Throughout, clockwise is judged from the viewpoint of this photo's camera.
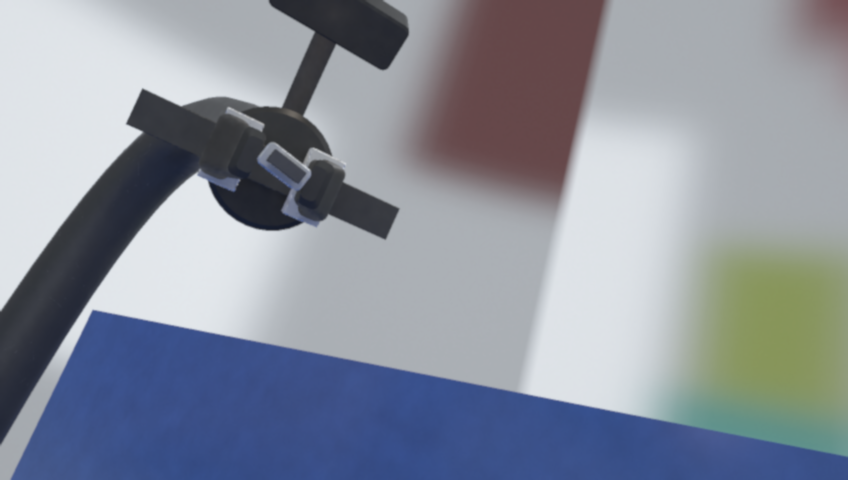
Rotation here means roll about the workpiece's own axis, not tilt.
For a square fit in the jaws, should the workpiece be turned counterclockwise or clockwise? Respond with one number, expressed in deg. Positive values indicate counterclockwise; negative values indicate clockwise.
13.4
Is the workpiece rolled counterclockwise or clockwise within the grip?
Clockwise
